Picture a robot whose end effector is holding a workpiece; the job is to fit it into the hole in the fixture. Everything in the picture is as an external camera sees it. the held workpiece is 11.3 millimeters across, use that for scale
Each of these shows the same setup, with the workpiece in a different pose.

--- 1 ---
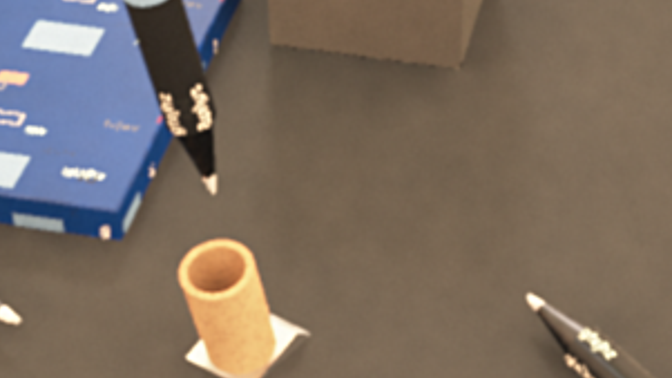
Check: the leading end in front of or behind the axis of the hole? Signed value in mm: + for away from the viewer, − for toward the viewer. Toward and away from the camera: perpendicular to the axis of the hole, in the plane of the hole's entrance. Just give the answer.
1.8

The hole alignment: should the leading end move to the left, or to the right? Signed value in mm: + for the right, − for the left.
-4.9

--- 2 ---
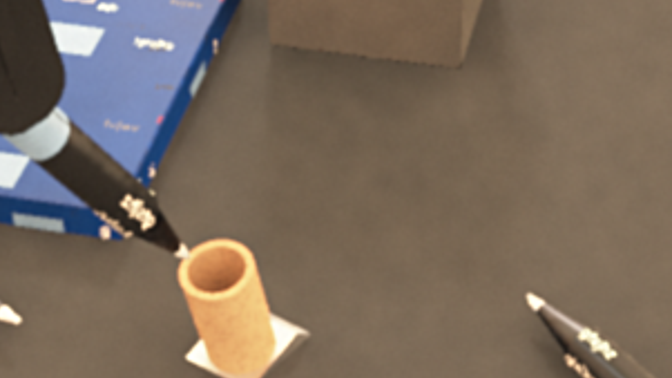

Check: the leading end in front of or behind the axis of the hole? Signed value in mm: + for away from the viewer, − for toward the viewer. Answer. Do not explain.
-1.7

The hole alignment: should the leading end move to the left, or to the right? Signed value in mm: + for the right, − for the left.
5.3

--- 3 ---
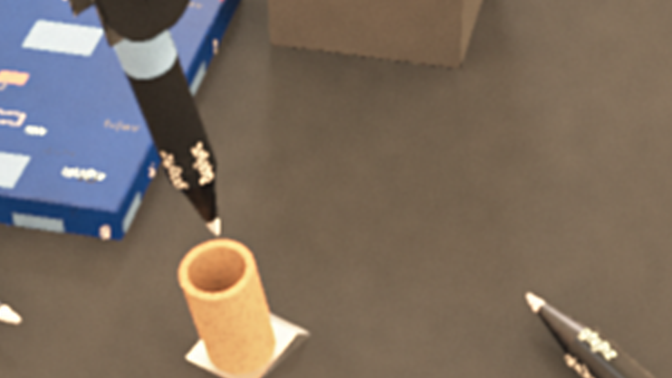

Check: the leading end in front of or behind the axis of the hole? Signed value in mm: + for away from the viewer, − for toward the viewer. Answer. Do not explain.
1.2

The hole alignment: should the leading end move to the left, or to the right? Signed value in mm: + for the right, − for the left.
-2.6

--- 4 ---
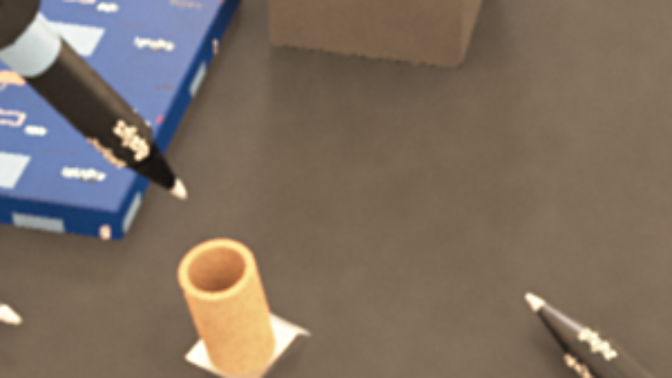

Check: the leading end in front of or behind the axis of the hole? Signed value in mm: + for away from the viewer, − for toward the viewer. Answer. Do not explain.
-0.9

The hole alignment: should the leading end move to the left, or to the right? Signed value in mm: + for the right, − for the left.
1.7

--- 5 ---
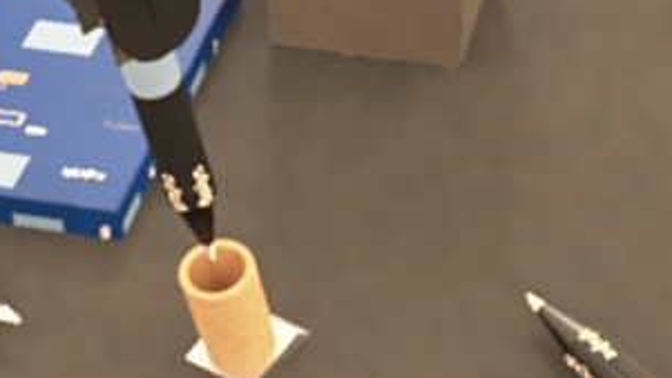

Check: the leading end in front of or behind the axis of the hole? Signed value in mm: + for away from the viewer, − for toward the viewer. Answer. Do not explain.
0.0

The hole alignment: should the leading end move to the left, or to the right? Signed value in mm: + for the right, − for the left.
0.0

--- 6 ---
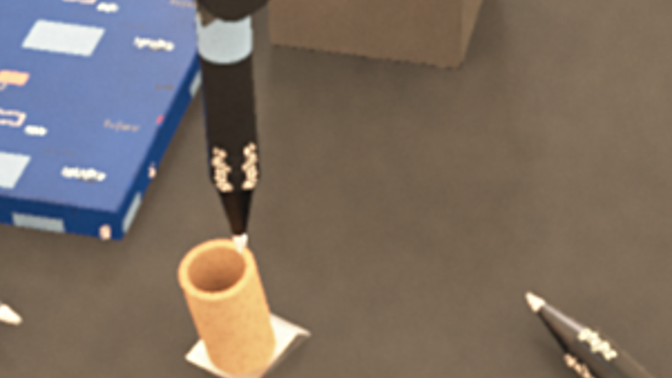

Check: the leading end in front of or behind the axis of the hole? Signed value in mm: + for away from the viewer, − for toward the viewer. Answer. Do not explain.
3.0

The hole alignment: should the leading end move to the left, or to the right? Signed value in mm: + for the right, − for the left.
-6.6

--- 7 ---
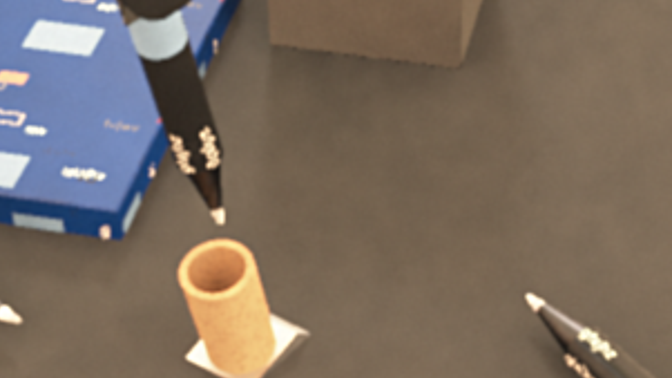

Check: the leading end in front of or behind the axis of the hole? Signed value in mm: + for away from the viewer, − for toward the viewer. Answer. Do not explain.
13.7

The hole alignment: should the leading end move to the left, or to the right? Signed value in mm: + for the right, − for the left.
-4.3
